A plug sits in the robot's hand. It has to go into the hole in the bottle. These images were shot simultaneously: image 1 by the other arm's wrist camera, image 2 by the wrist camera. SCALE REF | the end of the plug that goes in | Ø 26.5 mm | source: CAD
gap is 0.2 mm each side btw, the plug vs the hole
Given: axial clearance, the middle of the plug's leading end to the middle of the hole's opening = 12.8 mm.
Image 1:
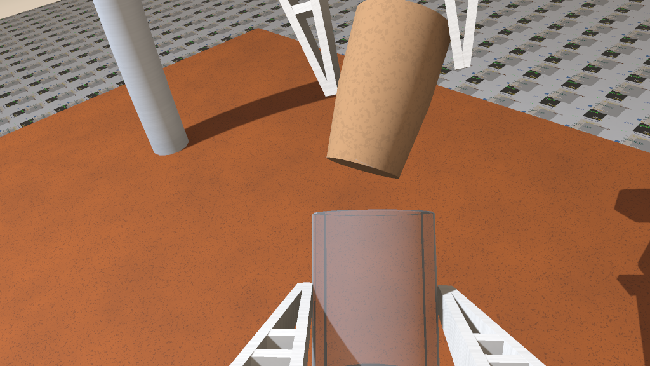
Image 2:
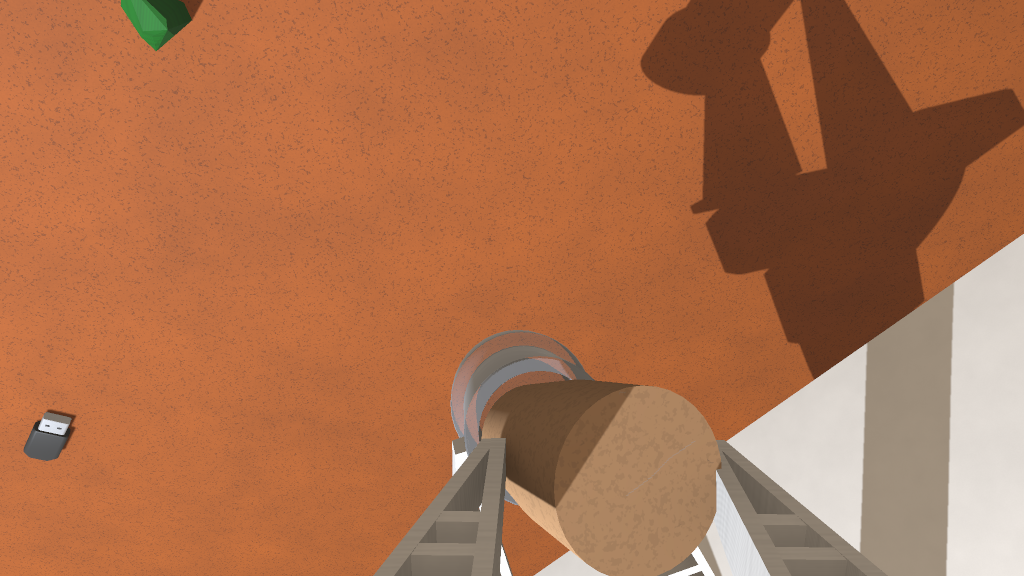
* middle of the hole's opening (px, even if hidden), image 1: [372, 213]
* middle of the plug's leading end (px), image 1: [362, 168]
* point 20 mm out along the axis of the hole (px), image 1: [371, 141]
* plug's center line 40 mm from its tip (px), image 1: [400, 33]
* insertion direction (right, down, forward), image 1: [0.00, 0.99, -0.12]
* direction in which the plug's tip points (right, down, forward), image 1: [-0.28, 0.96, -0.03]
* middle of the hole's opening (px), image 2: [540, 432]
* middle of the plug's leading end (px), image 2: [531, 436]
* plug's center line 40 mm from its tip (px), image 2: [631, 477]
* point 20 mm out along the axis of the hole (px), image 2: [550, 449]
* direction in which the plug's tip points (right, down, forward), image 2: [-0.35, 0.04, 0.94]
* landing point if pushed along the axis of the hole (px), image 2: [526, 426]
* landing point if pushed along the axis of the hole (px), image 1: [363, 213]
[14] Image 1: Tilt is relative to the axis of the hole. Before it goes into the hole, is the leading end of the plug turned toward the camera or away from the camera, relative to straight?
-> away
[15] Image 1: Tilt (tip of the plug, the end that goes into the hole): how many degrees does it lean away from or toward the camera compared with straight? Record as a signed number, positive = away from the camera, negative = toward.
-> 3.5°
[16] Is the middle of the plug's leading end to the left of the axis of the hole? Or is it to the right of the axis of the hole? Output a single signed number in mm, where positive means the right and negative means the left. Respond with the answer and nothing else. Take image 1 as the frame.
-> -2.7
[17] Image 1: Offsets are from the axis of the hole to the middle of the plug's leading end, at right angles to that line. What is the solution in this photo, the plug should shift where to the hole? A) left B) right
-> B
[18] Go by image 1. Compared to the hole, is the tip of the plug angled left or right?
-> Left.
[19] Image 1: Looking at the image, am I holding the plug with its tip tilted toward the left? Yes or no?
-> Yes
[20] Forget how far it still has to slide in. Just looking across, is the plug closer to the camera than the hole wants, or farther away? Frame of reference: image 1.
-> farther away
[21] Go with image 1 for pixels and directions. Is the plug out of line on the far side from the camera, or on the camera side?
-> On the far side from the camera, 1.9 mm.
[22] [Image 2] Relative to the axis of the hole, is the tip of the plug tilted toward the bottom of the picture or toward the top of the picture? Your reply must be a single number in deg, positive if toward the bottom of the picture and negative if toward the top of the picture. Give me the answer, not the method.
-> 0.5
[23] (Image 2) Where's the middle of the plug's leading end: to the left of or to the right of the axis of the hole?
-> left
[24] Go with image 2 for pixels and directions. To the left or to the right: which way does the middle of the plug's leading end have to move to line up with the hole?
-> right
